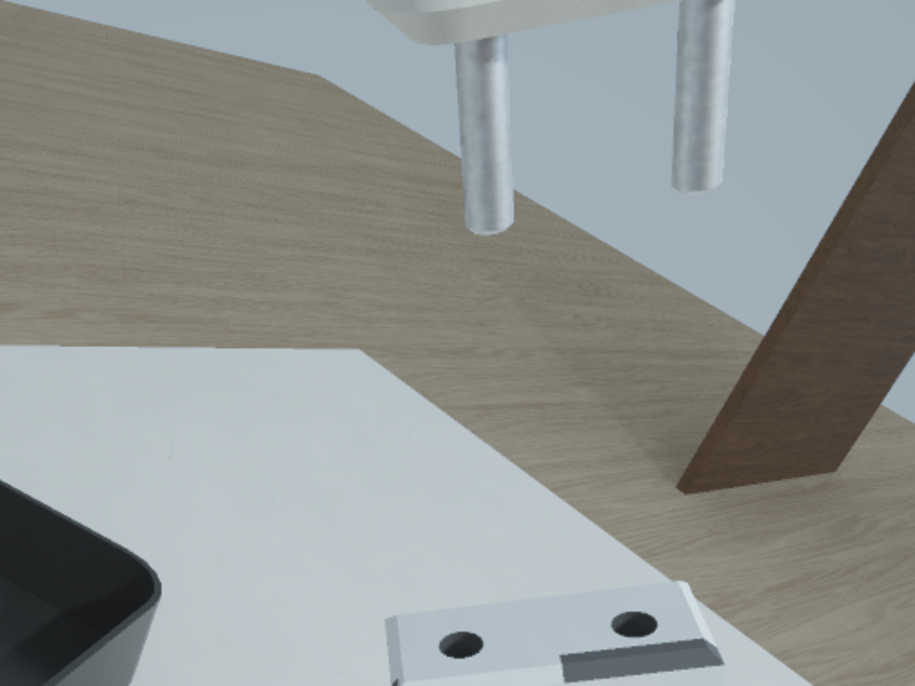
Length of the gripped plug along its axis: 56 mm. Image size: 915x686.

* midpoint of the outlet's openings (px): [547, 634]
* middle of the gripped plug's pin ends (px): [592, 208]
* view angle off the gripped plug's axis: 70°
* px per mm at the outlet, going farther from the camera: 5.4
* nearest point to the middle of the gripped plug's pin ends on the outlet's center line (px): [535, 231]
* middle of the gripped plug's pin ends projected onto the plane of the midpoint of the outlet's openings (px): [593, 608]

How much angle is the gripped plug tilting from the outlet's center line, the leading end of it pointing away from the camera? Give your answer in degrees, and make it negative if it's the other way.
2

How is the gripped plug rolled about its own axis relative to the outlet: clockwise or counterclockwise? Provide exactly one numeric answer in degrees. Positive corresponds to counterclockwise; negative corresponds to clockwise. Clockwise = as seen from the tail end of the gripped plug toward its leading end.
6

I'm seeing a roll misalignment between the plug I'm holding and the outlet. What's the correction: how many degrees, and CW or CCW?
6° CW

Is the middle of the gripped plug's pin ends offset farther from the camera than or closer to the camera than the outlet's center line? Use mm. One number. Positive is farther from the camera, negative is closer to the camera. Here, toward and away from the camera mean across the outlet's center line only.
5

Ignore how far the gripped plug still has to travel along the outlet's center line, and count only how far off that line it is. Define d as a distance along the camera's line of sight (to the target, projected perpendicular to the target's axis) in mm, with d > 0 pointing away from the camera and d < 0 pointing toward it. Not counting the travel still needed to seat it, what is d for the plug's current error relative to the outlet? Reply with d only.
5

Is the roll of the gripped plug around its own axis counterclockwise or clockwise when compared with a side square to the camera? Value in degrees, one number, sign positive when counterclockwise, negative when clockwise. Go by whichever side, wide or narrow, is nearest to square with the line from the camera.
17
